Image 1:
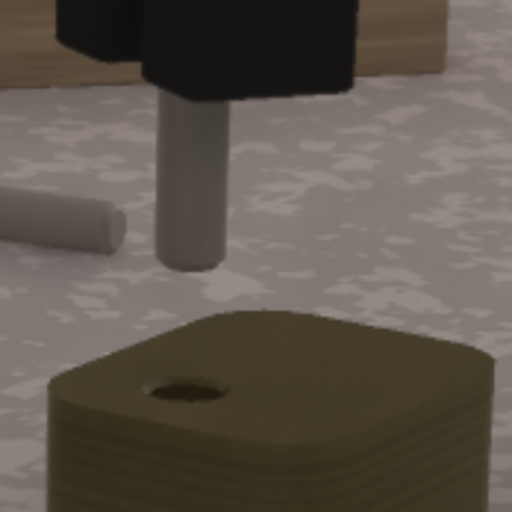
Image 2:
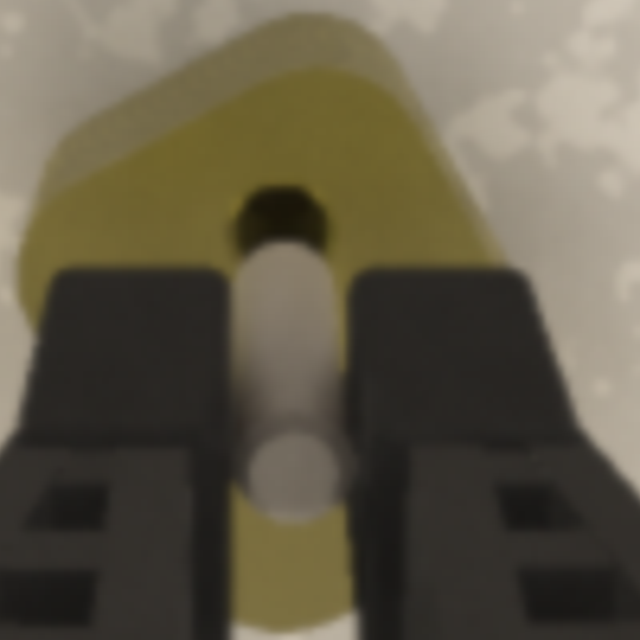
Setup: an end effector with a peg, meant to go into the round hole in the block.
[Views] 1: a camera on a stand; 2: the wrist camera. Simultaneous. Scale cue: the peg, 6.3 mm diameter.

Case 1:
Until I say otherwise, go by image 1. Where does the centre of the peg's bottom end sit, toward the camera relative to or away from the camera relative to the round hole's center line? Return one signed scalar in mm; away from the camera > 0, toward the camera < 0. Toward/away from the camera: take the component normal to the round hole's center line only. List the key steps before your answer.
Image 1: tip at (190, 265), round hole at (186, 389)
Image 2: tip at (283, 286), round hole at (281, 232)
Let g be the gap along the axis, d the offset away from image 1's camera, and s the offset to the right in image 1
s ≈ 0.0 mm
In image 1 it looks 10.7 mm out along the axis: 0.96 g + 0.28 d = 10.7
In image 2 it looks 0.0 mm across the axis (right is positive): 0.85 d - 0.52 s = 0.0
Solving: g = 11.1 mm, d = 0.0 mm
Final answer: 0.0
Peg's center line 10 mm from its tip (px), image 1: (192, 152)
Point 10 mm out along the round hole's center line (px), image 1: (189, 278)
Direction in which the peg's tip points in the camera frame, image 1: [-0.02, 0.95, 0.32]
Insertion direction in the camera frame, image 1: [-0.02, 0.95, 0.32]
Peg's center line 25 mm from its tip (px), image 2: (292, 439)
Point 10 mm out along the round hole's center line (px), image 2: (284, 280)
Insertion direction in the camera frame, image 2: [0.00, -0.24, 0.97]
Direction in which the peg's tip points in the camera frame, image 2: [0.00, -0.24, 0.97]
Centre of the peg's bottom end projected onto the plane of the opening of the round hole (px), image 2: (281, 232)
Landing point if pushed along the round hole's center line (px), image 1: (187, 389)
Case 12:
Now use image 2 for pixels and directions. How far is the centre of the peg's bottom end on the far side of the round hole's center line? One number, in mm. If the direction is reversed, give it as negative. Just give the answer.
0.0
